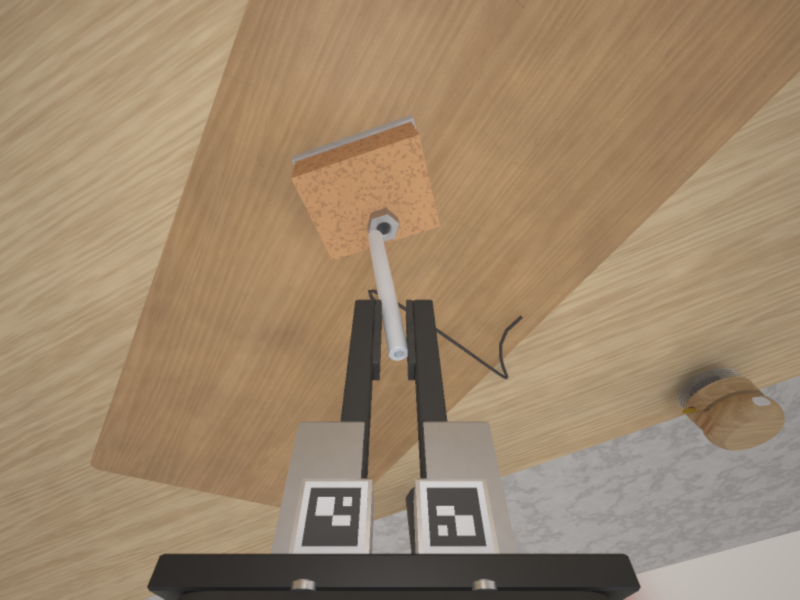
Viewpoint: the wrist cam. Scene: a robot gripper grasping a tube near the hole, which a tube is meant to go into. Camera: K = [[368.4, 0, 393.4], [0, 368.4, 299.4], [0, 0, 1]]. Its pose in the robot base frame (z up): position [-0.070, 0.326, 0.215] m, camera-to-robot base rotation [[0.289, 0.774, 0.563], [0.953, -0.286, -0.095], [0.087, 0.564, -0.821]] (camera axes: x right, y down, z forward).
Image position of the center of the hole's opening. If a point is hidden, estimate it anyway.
(383, 229)
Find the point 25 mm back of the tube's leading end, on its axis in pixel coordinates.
(380, 265)
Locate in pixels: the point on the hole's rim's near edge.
(382, 223)
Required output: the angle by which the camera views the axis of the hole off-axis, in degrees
30 deg
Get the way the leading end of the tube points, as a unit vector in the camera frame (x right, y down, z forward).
[-0.15, -0.65, 0.74]
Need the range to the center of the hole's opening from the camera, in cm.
20.0 cm
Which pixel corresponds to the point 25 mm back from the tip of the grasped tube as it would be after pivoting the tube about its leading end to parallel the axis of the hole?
(379, 264)
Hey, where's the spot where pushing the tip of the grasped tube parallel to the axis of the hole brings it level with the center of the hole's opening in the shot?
(373, 226)
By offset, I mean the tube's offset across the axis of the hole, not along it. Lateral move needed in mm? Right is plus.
5.2 mm
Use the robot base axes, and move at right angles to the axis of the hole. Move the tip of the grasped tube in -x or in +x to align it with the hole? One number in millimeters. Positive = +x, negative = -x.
3.9
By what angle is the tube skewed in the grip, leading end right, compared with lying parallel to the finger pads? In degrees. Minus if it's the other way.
-8
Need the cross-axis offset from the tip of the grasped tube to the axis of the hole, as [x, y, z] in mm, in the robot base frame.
[3.9, 4.7, -0.4]
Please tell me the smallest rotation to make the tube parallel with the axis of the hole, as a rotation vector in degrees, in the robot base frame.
[1, -1, 0]
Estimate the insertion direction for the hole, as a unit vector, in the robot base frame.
[-0.11, 0.00, -0.99]
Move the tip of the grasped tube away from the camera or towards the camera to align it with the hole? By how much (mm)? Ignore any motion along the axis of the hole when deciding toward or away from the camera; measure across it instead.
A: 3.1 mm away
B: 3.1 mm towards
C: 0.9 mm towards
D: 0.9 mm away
A
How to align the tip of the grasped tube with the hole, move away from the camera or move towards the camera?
away
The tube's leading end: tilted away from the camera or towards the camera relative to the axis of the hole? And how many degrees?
towards, 1 deg
